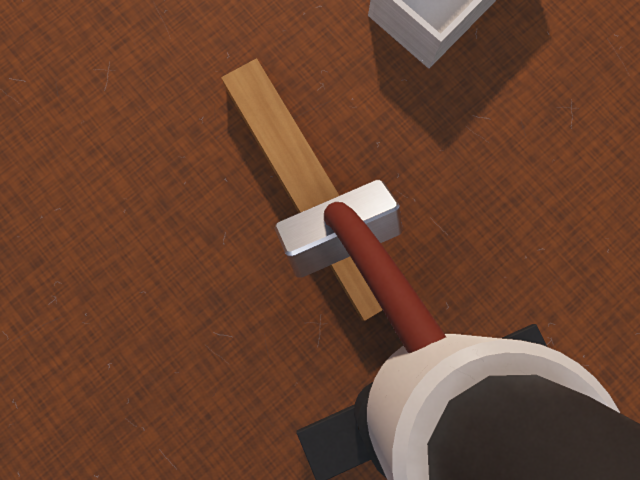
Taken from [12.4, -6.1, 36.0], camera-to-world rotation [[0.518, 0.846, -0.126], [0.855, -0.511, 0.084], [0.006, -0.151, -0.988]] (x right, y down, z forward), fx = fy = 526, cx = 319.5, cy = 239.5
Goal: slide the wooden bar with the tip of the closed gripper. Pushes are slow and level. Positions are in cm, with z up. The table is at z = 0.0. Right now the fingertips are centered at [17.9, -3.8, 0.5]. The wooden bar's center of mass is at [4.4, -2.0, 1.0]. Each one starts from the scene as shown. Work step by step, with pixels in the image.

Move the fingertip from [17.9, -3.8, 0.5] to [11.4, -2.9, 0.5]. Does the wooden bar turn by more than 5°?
Center of mass: [308, 188]
Path: [390, 374] to [350, 282]
The line of the push goes through the center of mass.
That leaves almost no lever to turn it.
Answer: No.

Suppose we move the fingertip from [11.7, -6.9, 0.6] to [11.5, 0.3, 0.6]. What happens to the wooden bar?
Center of mass: [308, 188]
Path: [302, 318] to [391, 260]
Looking along the push, its line passes 7.2 cm right of the center of mass.
Pushing on the right turns it counterclockwise.
Answer: It slides, and turns counterclockwise by about 20° (seen from above).
